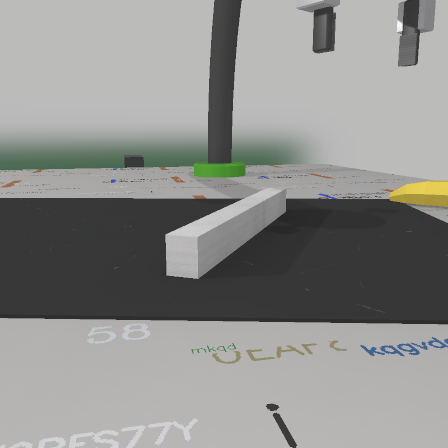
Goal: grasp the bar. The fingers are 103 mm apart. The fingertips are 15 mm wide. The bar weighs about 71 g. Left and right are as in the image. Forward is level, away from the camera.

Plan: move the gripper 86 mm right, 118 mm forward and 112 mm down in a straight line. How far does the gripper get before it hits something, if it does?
All the way
